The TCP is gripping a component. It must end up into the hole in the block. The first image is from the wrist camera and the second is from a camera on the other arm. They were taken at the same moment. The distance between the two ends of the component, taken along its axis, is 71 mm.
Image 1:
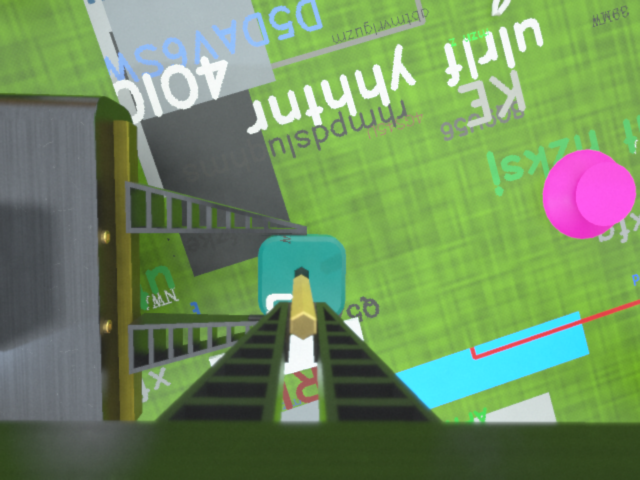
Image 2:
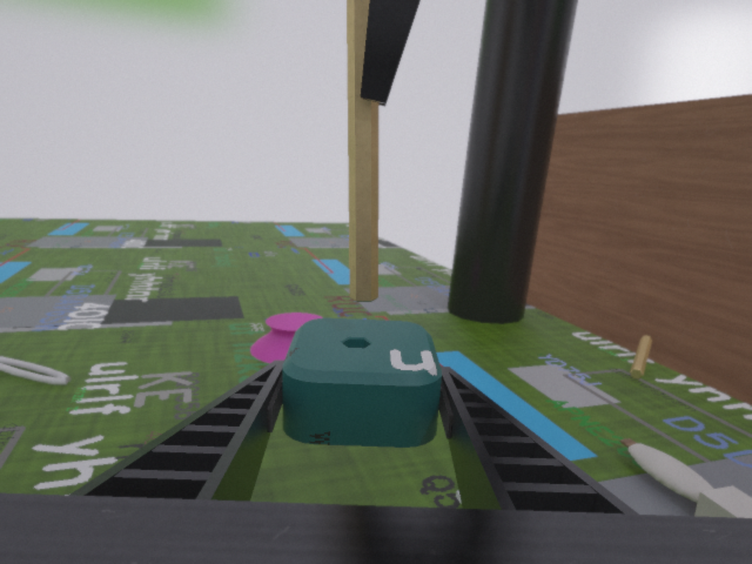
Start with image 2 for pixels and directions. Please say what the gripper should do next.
Swing the component's tail end 2° to the right, pivoting on its tip. Move the component 0.0013 m to the left. Then guide it straight in.
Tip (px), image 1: (301, 283)
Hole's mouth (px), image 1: (301, 275)
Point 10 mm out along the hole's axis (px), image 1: (301, 279)
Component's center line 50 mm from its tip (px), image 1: (302, 308)
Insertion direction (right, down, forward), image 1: [-0.04, -0.08, 1.00]
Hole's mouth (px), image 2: (356, 342)
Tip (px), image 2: (363, 299)
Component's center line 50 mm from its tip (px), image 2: (363, 62)
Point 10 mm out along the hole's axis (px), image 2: (358, 301)
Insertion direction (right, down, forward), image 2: [-0.05, 0.96, 0.27]
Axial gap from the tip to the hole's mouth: 0.0107 m
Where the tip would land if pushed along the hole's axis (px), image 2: (362, 342)
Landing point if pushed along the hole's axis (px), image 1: (301, 278)
